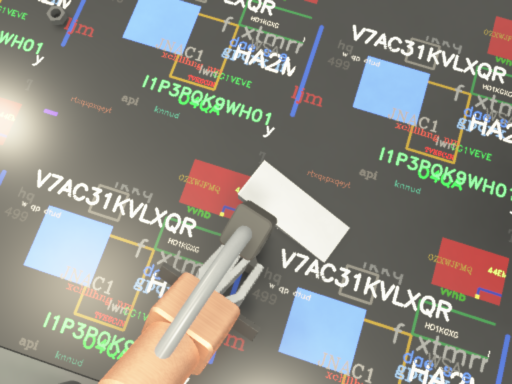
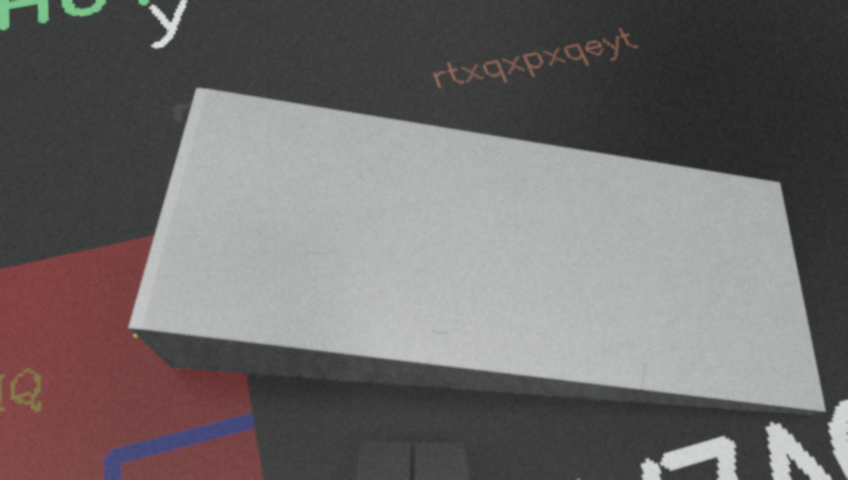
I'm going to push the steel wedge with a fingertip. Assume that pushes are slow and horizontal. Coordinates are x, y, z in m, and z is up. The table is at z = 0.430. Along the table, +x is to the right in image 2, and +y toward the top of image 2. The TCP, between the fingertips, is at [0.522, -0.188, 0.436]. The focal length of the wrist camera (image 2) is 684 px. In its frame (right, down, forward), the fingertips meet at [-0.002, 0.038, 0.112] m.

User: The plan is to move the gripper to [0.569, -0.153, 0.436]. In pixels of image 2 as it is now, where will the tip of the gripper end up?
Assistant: [662, 276]

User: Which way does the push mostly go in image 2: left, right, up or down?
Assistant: right

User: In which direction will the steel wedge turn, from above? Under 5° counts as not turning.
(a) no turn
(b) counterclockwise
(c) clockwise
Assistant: b
